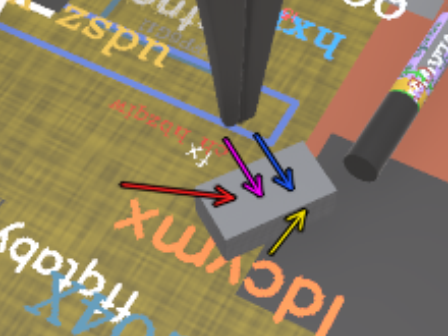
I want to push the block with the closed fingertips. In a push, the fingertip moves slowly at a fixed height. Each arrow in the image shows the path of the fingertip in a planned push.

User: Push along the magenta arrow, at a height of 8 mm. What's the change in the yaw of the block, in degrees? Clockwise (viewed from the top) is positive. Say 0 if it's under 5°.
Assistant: 0
